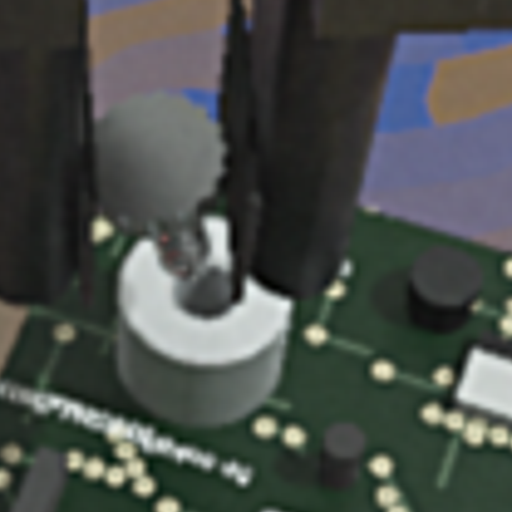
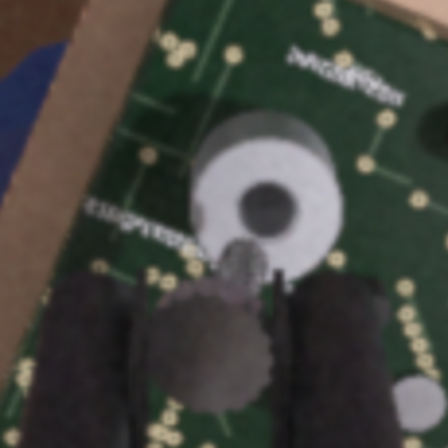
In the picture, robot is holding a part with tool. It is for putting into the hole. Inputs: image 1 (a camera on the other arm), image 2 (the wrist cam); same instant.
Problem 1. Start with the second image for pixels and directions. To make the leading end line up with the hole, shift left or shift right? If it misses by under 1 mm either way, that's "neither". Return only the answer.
Right

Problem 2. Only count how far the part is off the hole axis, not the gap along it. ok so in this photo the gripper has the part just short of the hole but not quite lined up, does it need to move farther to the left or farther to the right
farther to the right

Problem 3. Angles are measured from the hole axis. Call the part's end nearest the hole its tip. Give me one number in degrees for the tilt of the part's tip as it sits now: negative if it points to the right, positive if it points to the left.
-11.7°

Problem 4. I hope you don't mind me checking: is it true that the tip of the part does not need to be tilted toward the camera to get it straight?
Yes

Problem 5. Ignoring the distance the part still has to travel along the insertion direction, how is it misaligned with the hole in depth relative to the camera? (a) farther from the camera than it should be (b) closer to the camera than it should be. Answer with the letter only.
a

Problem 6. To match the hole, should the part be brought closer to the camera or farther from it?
Closer
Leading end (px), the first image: (186,255)
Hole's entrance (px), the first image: (205,287)
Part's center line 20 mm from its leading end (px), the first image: (157,173)
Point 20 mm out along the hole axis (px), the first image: (215,187)
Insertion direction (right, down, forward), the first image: [0.05, 0.54, 0.84]
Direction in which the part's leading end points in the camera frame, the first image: [0.24, 0.42, 0.87]
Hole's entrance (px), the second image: (266,212)
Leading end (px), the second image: (245,258)
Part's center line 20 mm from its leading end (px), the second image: (213,338)
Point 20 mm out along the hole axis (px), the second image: (272,264)
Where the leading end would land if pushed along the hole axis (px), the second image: (244,230)
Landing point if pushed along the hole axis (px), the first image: (181,307)

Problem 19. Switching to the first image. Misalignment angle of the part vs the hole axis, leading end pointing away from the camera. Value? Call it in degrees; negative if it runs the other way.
+8.7

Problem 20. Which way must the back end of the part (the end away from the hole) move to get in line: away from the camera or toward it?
Away from the camera
